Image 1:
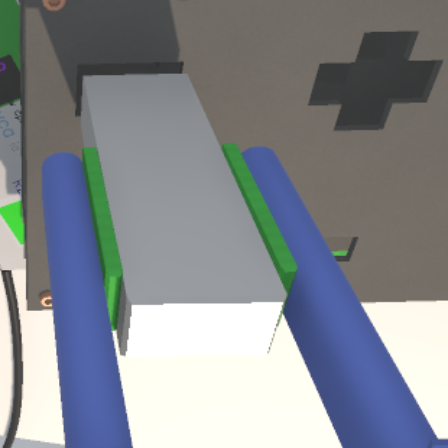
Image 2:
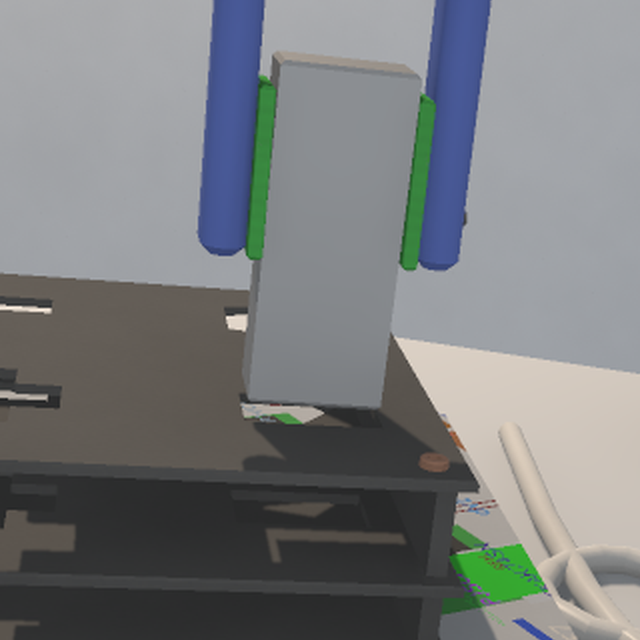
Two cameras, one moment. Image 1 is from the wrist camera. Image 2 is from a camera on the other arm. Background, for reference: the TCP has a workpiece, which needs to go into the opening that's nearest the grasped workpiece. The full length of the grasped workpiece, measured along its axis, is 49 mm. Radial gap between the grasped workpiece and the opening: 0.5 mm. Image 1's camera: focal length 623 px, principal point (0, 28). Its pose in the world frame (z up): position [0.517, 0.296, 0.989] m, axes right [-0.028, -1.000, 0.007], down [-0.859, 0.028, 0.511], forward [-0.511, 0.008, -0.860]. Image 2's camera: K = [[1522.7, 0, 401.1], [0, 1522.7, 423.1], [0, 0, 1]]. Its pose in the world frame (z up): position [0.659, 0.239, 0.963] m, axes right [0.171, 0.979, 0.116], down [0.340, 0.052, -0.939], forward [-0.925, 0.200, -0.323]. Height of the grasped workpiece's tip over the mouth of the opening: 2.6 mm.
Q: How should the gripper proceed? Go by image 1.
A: It's lined up and straight, so guide it straight in.

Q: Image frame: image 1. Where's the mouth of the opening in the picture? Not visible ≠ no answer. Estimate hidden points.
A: (128, 89)

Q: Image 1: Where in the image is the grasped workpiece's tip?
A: (131, 97)

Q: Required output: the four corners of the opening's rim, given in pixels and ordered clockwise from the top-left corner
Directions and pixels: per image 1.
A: (77, 64), (183, 61), (176, 114), (75, 116)

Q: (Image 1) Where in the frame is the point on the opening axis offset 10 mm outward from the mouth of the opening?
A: (137, 121)

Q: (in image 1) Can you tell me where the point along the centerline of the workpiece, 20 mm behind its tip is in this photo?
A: (153, 169)

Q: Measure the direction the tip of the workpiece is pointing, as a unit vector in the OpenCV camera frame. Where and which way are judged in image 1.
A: [0.00, -0.51, 0.86]

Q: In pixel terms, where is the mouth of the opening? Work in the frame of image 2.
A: (309, 410)

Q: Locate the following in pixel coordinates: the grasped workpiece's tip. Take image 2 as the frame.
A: (309, 393)

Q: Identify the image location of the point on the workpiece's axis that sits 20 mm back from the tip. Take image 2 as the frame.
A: (324, 265)

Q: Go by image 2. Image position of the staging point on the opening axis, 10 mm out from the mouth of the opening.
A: (316, 347)

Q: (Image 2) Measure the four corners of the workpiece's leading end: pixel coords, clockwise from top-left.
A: (246, 378), (364, 386), (375, 409), (251, 401)

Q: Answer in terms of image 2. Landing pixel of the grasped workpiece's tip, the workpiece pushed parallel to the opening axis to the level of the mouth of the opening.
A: (308, 410)

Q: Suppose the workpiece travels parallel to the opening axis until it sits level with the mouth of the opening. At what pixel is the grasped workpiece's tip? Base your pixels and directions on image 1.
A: (129, 89)

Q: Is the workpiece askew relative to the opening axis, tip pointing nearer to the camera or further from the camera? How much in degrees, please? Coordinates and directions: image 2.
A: Further, 0.3°

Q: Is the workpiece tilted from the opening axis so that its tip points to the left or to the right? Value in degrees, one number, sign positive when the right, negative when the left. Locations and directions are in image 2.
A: -0.5
